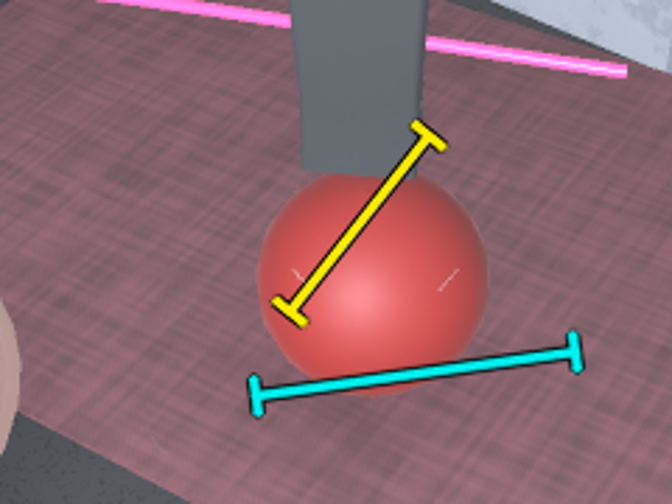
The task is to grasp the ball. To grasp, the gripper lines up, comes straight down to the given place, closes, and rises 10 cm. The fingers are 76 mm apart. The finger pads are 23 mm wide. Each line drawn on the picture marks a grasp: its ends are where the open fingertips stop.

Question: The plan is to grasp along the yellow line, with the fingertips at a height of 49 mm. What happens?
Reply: It slips out of the fingers as they lift.
